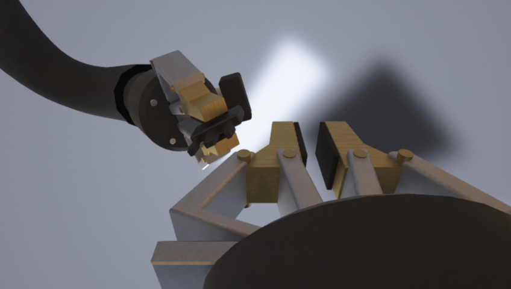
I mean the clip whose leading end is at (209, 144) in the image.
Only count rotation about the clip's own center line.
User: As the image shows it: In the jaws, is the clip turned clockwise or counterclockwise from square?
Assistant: counterclockwise
